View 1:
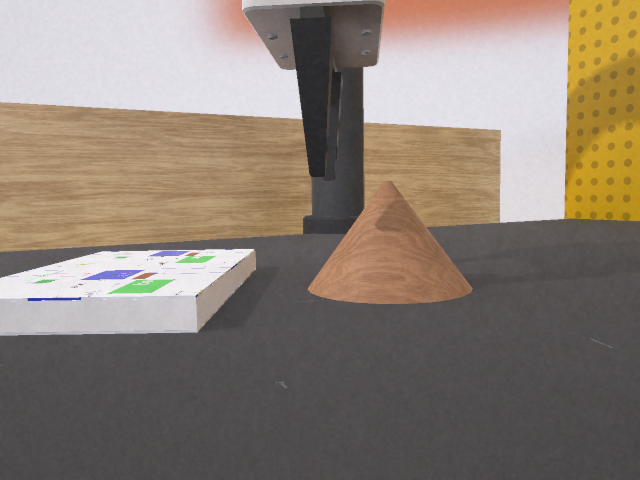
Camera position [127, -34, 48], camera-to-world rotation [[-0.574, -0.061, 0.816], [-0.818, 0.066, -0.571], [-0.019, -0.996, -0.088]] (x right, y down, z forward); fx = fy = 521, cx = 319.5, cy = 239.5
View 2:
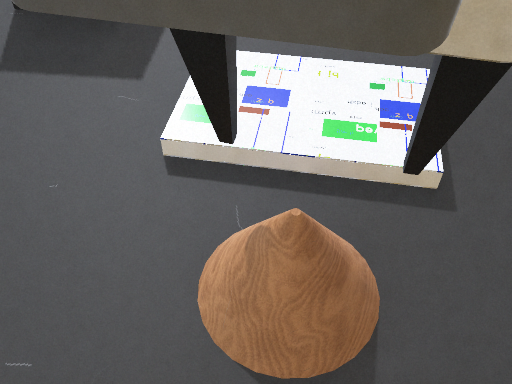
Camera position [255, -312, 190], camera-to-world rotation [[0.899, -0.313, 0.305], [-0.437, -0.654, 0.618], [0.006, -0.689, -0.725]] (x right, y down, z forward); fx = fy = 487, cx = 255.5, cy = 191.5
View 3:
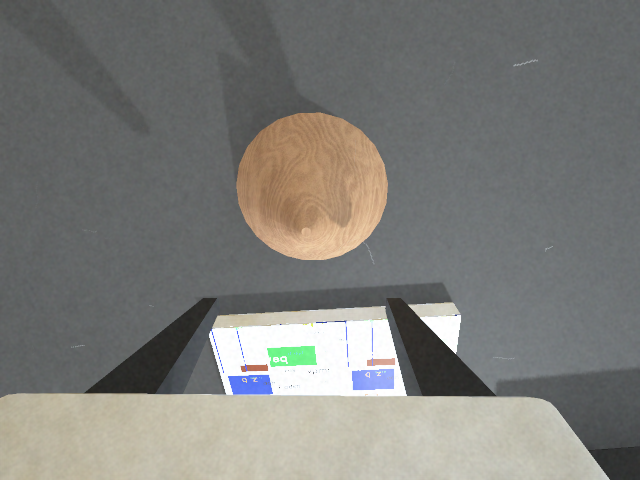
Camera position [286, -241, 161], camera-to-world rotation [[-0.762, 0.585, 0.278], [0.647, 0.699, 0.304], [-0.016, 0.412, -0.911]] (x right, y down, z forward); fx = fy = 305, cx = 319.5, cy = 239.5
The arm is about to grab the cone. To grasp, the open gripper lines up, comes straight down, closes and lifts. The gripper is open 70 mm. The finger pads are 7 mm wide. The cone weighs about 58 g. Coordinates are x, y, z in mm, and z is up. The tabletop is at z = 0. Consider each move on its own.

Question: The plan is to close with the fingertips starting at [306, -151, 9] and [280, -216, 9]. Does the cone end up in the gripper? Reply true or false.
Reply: false

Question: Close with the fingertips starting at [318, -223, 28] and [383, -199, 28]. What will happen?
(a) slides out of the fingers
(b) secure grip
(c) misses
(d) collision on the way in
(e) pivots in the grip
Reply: d
